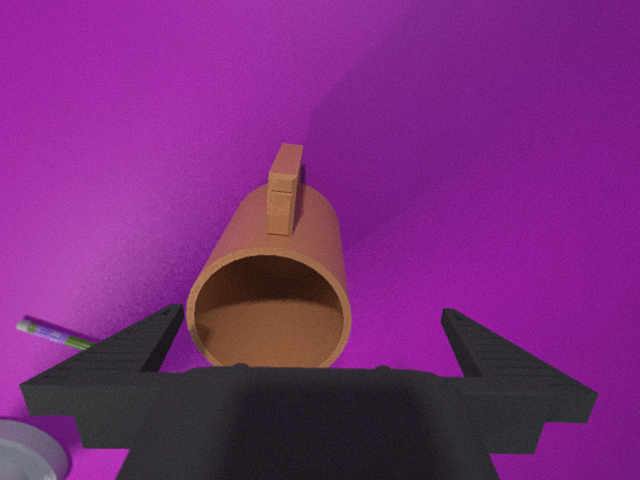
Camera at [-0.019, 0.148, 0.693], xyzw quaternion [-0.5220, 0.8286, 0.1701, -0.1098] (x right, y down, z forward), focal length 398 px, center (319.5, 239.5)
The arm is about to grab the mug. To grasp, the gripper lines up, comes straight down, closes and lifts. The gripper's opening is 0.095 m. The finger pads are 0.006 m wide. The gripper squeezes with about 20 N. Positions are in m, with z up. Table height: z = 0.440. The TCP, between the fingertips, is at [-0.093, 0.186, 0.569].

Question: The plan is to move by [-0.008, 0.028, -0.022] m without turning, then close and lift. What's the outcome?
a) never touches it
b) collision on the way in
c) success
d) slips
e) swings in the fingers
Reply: a

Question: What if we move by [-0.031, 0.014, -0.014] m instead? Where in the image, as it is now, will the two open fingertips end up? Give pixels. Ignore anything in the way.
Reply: [207, 359] and [426, 363]

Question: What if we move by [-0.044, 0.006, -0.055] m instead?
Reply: [251, 319] and [428, 322]

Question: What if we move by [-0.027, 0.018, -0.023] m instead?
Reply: [199, 341] and [408, 345]

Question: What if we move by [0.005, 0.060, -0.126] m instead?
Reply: [162, 234] and [302, 236]
